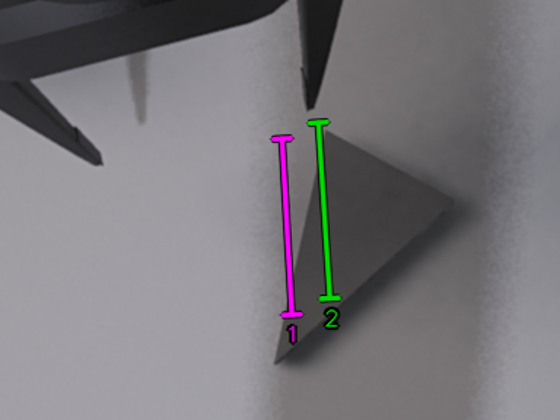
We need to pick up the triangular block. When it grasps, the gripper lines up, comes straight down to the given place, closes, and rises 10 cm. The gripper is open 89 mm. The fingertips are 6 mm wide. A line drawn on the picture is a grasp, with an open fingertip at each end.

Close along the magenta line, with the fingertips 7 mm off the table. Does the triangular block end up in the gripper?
No
